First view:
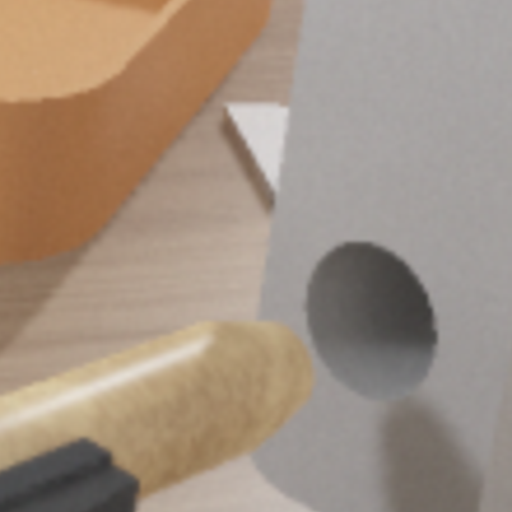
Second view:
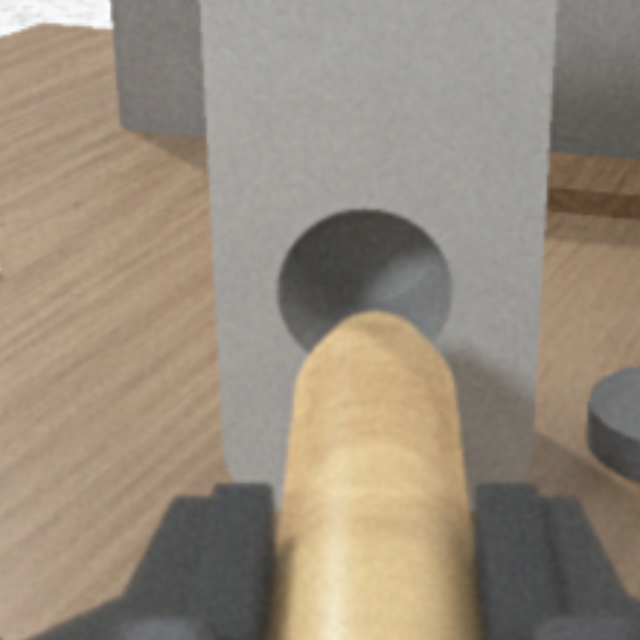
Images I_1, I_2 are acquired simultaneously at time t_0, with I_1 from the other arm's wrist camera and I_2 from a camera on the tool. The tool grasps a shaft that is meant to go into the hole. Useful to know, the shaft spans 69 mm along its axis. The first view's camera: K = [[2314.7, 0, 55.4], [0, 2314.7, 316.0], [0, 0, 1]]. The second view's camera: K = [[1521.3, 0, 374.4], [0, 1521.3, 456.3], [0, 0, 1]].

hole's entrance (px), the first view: (369, 321)
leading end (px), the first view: (277, 366)
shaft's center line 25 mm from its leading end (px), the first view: (133, 424)
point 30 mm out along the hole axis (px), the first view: (210, 385)
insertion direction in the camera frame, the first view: [0.71, -0.25, 0.66]
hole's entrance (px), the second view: (365, 293)
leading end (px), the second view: (375, 360)
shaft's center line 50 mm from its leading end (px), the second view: (374, 619)
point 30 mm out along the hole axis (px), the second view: (363, 401)
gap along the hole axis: 19.2 mm
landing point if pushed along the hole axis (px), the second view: (375, 295)
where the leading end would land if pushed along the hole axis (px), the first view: (376, 327)
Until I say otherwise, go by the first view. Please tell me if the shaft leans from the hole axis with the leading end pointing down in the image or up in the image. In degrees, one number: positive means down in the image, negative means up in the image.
0
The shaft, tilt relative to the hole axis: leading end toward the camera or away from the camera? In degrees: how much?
0°
